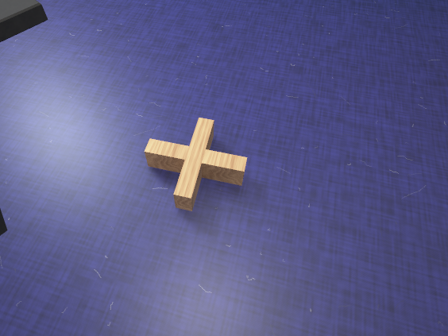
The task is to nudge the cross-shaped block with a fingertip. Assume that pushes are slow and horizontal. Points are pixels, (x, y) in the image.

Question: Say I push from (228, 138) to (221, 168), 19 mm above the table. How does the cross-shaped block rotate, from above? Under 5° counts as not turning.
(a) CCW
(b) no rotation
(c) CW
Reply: c
